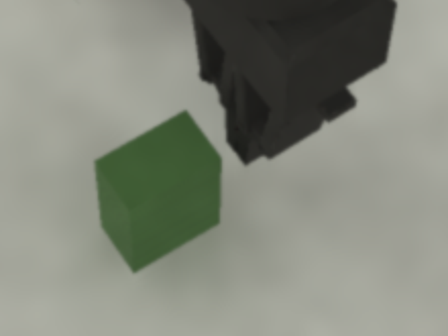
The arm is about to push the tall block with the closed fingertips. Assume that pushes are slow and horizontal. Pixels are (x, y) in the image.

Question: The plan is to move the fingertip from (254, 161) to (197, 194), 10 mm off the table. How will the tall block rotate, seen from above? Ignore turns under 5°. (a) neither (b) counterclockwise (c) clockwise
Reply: a
